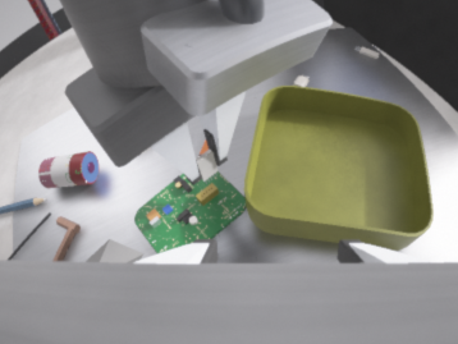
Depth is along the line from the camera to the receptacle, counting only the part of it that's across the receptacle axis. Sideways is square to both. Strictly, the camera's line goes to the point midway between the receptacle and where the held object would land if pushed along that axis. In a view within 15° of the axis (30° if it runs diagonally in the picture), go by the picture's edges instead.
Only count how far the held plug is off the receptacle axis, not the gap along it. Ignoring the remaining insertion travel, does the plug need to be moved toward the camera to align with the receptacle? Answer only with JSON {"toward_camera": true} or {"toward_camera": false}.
{"toward_camera": true}
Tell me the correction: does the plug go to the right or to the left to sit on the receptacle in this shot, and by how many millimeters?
To the left, 7.0 millimeters
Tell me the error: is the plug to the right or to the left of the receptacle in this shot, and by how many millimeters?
To the right, 7.0 millimeters
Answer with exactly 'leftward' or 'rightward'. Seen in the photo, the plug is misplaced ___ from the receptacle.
rightward
